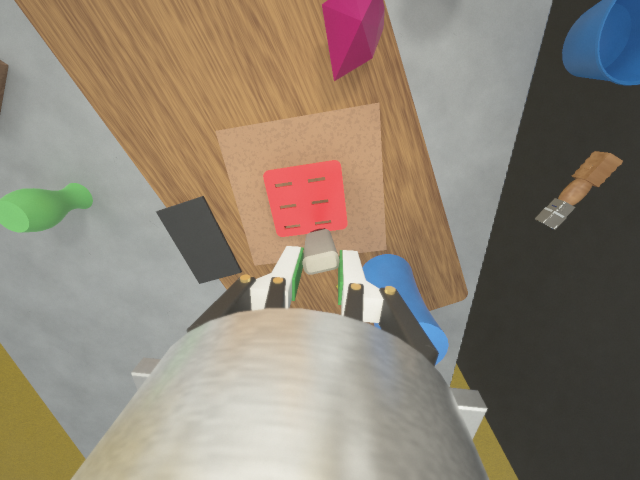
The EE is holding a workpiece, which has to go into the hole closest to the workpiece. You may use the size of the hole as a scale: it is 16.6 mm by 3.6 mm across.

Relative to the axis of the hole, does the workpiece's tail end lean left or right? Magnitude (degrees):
Right, 2°
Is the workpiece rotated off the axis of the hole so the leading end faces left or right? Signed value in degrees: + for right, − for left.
-2
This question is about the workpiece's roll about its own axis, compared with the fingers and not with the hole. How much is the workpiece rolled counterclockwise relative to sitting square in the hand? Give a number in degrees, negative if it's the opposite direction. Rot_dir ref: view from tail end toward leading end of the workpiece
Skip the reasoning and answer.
16
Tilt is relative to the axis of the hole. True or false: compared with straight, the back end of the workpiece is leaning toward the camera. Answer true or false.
true
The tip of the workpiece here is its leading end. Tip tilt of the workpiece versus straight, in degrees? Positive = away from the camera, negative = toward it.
+12°
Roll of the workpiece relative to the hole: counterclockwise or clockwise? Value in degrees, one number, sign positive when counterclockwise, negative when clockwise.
4
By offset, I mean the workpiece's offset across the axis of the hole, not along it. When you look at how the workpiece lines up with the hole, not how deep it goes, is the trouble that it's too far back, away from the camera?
Yes
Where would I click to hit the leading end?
[317, 229]
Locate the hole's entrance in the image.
[323, 222]
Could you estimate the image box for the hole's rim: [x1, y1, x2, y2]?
[314, 220, 331, 225]
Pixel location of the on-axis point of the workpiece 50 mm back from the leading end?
[319, 240]
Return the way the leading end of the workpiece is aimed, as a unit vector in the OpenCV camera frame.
[-0.01, -0.21, 0.98]
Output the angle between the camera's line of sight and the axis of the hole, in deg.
21°
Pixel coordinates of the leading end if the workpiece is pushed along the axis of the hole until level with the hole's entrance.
[318, 226]
